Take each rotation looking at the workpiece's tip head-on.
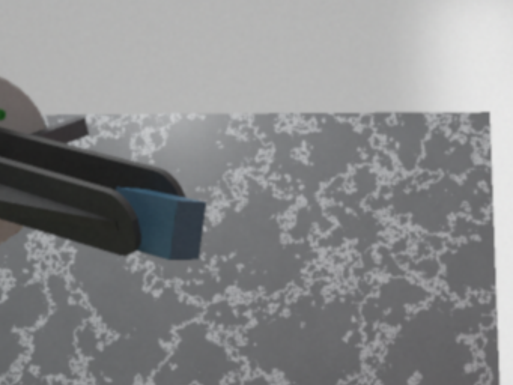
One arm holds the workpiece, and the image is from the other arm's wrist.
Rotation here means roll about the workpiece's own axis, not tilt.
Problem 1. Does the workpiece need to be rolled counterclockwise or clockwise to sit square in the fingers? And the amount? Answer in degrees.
24 deg counterclockwise
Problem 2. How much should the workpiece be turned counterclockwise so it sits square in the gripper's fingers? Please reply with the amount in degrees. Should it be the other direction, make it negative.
24
